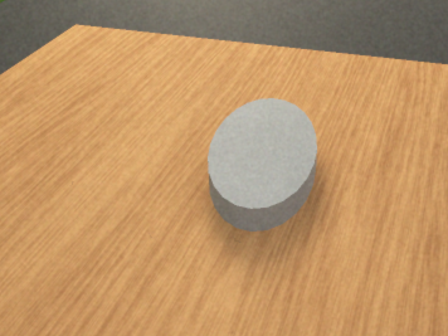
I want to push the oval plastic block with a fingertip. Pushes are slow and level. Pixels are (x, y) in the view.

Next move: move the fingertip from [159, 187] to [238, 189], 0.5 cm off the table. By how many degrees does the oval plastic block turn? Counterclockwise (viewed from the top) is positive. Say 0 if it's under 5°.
18
